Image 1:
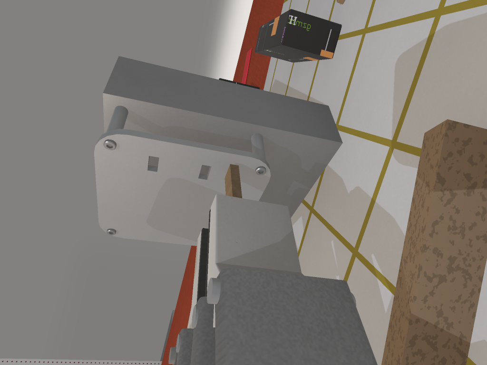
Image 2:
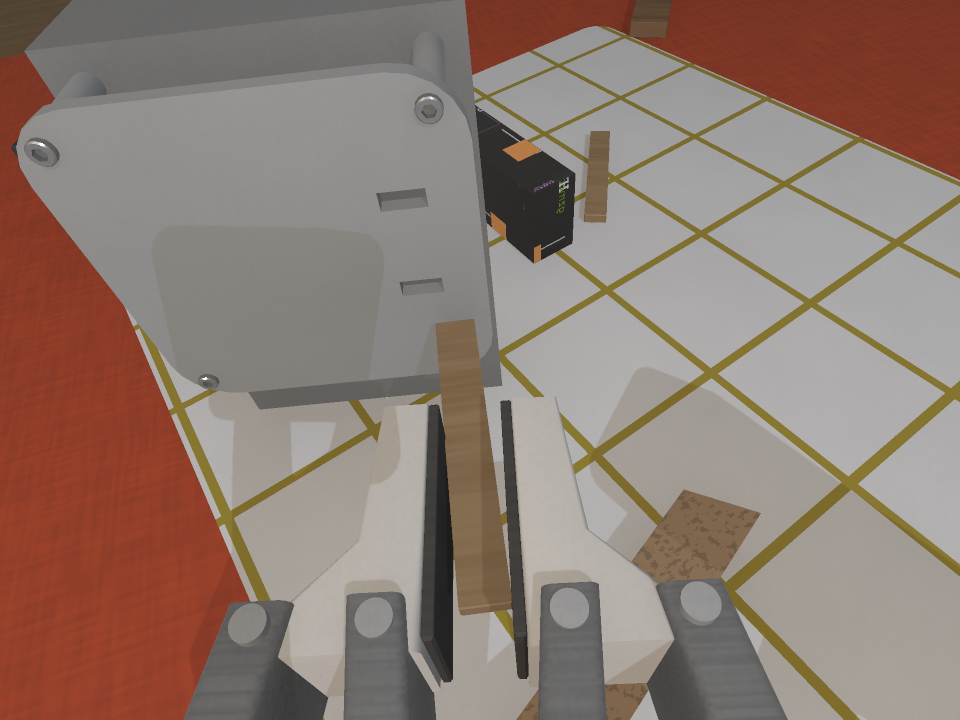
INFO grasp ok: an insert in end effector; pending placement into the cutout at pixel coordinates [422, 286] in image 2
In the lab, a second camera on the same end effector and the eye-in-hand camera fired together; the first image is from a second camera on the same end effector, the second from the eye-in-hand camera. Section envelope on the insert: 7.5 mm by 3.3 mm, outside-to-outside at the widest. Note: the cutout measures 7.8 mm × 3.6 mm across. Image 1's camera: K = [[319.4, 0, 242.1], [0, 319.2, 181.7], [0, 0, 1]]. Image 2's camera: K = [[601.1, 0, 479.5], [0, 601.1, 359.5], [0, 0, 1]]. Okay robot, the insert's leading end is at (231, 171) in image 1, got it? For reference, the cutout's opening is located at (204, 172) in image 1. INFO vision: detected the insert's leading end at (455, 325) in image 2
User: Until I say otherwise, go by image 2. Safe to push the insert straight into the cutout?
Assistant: Not yet. Swing the insert's rear end 3° left, pivoting on its tip. Move the insert 6.2 mm left and 8.5 mm toward the camera. Then slide it straight in.
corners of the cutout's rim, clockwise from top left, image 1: (202, 164), (211, 166), (207, 179), (198, 178)
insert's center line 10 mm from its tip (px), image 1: (233, 191)
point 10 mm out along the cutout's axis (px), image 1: (203, 192)
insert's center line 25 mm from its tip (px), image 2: (467, 436)
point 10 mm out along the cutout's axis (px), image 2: (421, 326)
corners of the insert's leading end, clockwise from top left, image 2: (435, 322), (474, 317), (475, 329), (437, 333)
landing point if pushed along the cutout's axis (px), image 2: (455, 318)
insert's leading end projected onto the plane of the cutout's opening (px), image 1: (231, 167)
